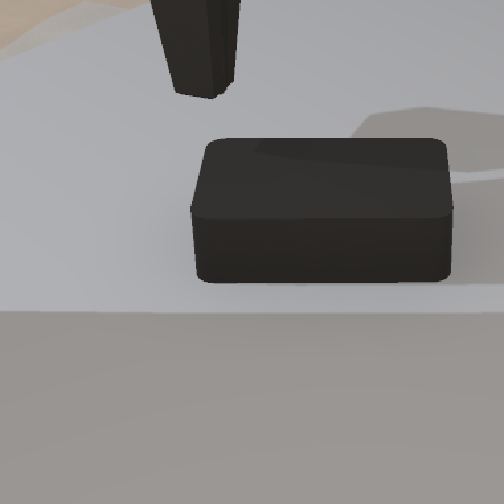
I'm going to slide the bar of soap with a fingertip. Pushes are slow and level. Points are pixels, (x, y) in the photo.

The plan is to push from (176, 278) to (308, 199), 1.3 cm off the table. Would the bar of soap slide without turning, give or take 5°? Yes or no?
No
